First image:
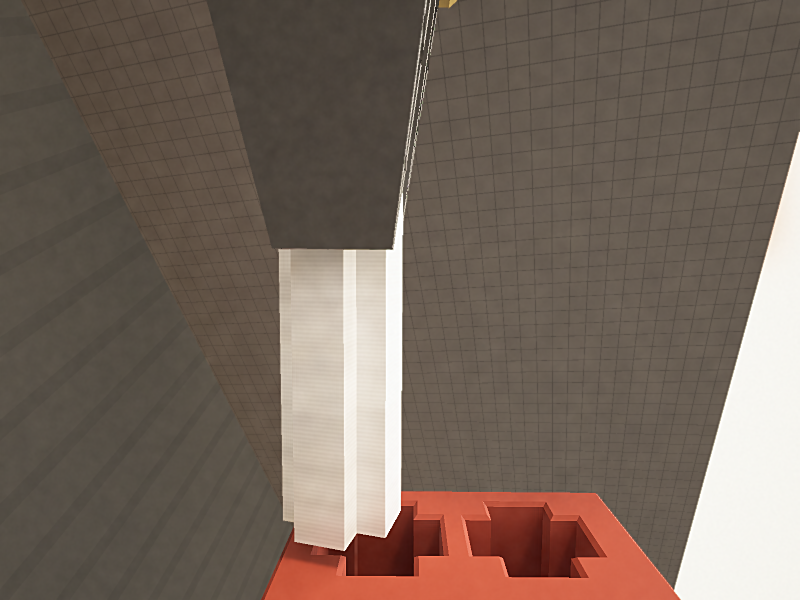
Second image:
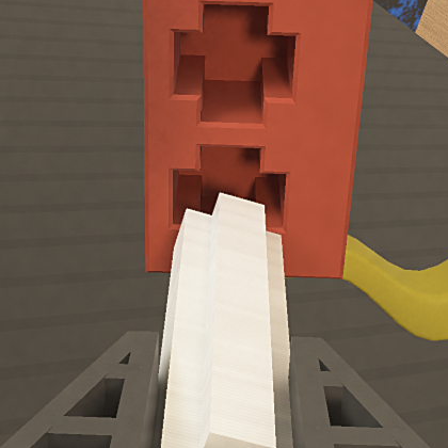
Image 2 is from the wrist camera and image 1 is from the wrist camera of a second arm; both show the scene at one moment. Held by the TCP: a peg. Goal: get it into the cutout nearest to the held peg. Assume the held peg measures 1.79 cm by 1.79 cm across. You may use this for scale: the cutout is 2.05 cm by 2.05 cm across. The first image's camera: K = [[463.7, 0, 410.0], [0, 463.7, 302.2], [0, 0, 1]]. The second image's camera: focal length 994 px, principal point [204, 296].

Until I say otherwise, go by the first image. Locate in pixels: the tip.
[343, 515]
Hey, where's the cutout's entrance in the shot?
[382, 532]
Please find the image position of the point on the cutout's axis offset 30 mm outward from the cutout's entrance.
[382, 360]
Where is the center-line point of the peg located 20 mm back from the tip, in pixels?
[342, 400]
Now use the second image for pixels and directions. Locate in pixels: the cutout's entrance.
[228, 201]
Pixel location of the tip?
[227, 241]
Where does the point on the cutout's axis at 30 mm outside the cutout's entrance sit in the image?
[226, 283]
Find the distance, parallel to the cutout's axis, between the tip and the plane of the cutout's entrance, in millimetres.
3.1 mm
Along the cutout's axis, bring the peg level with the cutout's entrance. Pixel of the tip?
[227, 233]
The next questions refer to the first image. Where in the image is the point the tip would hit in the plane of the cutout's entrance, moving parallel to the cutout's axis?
[343, 532]
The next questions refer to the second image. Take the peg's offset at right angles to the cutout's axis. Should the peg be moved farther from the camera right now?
No
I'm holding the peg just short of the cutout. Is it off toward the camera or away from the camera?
It's off away from the camera.
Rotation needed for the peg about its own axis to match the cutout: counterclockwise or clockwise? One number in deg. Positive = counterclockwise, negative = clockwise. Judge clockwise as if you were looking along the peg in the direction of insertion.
15
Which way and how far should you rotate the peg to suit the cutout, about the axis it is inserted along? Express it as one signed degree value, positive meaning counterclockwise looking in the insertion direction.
+15°
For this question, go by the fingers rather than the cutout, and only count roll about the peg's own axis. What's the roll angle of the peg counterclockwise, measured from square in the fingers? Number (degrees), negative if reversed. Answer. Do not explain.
-15
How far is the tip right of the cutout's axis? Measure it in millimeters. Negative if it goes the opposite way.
0.0
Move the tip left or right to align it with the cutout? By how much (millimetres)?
0.0 mm
